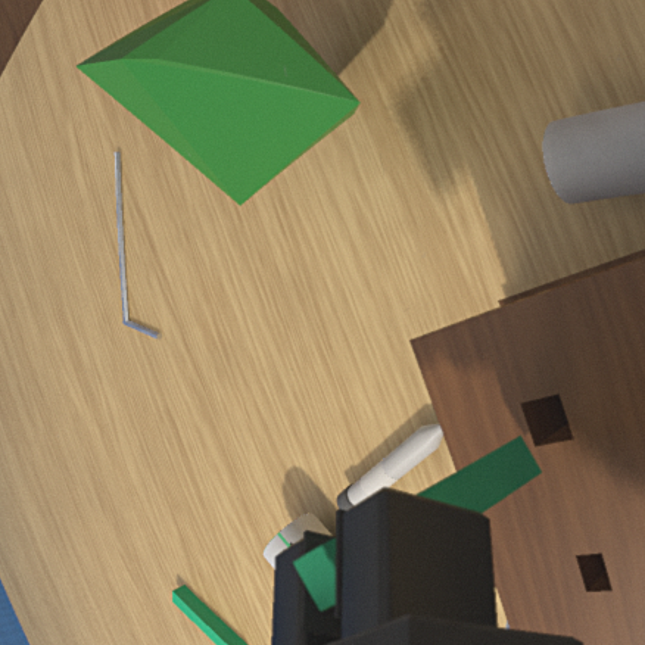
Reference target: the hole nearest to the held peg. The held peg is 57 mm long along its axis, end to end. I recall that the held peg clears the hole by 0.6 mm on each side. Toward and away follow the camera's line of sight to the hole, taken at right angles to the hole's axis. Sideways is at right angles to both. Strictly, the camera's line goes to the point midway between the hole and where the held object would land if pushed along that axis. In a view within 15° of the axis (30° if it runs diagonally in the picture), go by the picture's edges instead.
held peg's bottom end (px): [517, 462]
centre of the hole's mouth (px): [546, 421]
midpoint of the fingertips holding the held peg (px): [376, 533]
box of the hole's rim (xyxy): [520, 393, 574, 447]
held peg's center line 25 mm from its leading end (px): [446, 505]
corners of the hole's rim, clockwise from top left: [520, 403], [559, 393], [574, 439], [534, 447]
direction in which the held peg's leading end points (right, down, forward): [0.67, -0.25, 0.70]
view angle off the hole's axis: 34 degrees
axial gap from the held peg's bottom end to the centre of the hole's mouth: 8.6 mm
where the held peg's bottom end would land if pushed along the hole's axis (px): [537, 447]
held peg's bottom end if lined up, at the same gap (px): [526, 434]
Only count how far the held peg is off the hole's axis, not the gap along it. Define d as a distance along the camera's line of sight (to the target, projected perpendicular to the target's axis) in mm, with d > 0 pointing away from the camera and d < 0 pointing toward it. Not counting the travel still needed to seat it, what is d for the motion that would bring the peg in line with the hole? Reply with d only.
-5.9
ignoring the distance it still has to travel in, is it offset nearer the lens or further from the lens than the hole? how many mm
further from the lens, 5.9 mm
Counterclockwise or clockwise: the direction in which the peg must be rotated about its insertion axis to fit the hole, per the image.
clockwise
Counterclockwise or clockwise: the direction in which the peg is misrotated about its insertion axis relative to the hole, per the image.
counterclockwise
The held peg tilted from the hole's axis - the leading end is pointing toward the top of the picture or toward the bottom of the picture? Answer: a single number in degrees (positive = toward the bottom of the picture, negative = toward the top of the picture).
2
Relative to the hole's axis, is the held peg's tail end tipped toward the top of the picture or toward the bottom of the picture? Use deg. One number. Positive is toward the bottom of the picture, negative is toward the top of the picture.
-2
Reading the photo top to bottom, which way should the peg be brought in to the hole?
Toward the top
